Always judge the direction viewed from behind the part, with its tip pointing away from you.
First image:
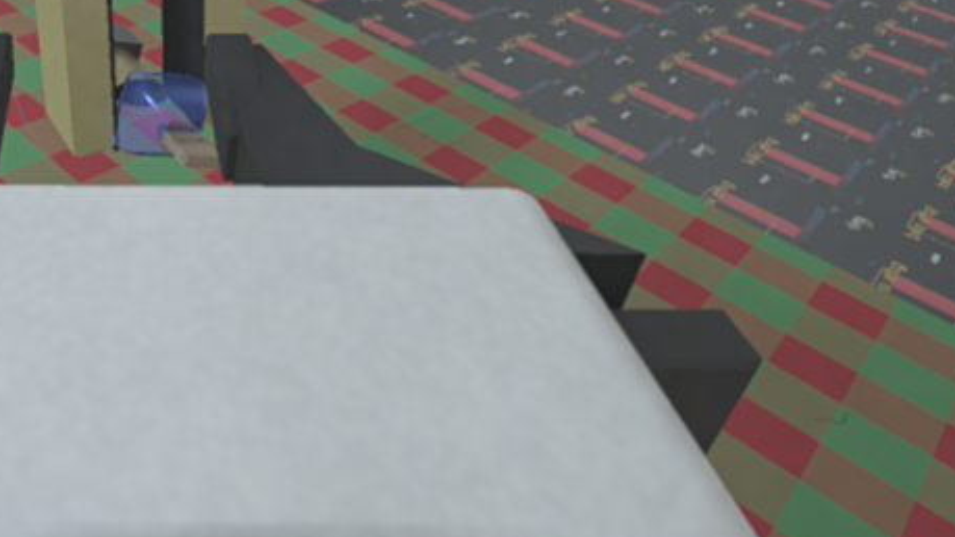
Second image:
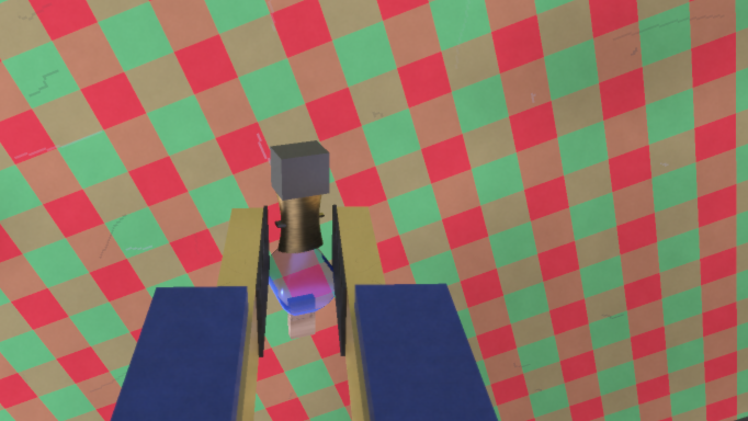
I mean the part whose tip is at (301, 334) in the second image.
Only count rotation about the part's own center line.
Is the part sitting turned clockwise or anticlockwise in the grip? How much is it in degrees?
18.5° anticlockwise
